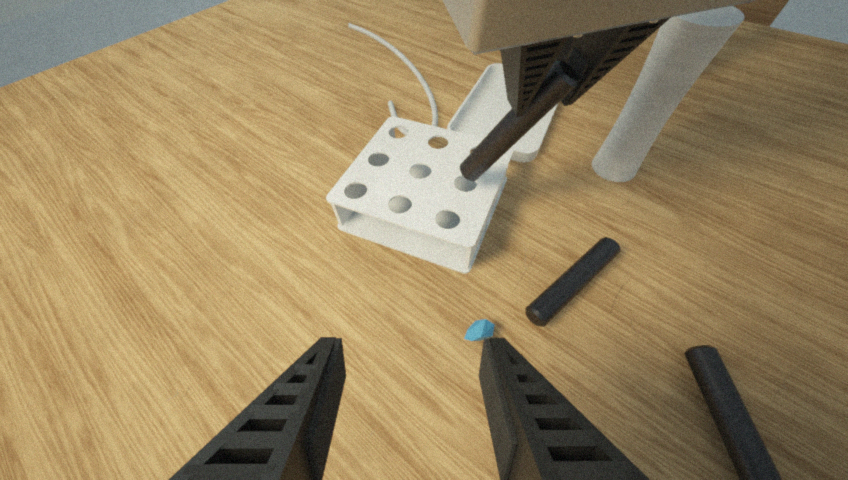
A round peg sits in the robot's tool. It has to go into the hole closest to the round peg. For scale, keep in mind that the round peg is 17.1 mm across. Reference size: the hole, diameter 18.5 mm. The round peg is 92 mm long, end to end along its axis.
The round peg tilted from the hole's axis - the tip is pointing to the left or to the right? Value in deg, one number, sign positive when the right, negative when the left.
-30
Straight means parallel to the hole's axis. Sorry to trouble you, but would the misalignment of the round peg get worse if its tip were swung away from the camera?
Yes
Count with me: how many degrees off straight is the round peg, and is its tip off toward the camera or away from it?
2 degrees, away from the camera.
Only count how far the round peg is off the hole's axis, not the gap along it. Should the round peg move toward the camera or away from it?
away
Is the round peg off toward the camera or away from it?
toward
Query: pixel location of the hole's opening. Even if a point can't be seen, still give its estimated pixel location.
(465, 183)
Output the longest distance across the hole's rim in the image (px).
24 px
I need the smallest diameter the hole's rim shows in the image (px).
17 px
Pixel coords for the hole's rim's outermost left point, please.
(453, 182)
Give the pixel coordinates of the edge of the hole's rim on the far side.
(466, 175)
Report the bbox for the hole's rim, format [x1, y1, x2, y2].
[453, 174, 477, 191]
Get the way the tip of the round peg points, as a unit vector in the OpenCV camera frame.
[-0.47, 0.41, 0.79]
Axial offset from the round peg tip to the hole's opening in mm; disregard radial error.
14 mm
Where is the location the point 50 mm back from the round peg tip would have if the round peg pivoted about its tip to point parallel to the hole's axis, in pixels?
(474, 112)
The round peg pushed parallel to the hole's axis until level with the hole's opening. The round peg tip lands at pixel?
(466, 186)
